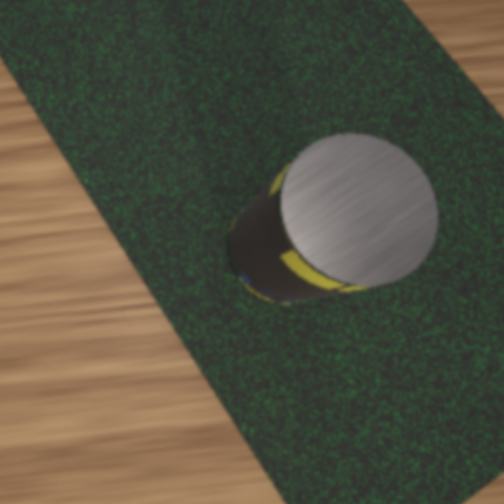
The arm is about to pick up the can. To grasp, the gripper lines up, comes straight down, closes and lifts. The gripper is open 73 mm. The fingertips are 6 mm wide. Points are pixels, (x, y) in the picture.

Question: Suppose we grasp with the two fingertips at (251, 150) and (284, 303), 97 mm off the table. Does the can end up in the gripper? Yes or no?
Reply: No
